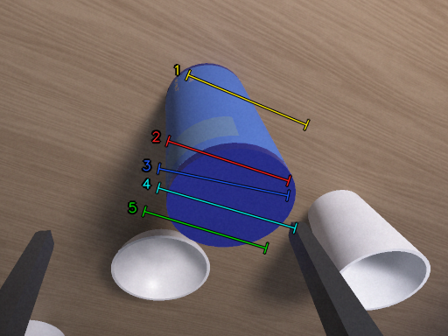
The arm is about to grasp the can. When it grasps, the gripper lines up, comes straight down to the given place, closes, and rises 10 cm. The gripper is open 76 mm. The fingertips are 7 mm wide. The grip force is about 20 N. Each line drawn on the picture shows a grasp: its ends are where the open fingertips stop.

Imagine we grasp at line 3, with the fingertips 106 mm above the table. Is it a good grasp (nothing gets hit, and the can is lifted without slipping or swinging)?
Yes
